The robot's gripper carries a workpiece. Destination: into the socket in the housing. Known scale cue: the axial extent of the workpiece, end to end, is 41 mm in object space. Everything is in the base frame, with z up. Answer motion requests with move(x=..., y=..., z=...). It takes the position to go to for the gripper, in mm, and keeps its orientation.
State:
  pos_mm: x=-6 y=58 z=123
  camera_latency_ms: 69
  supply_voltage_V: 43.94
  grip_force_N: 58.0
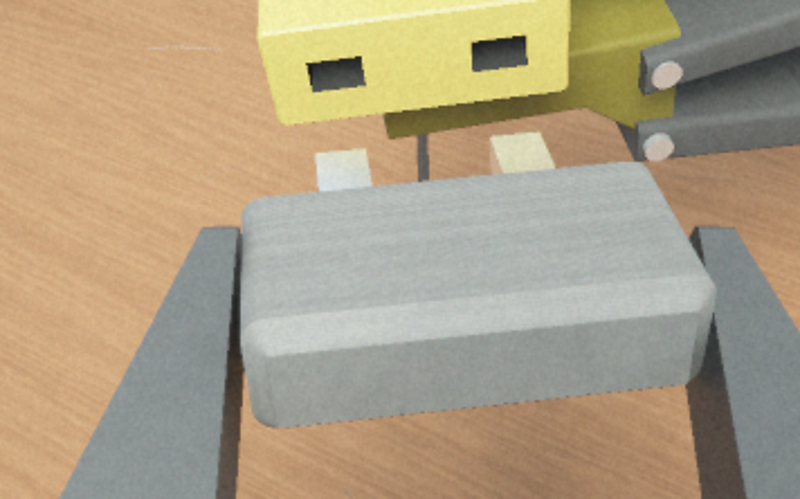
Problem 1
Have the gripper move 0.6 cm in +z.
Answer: move(x=-6, y=58, z=129)
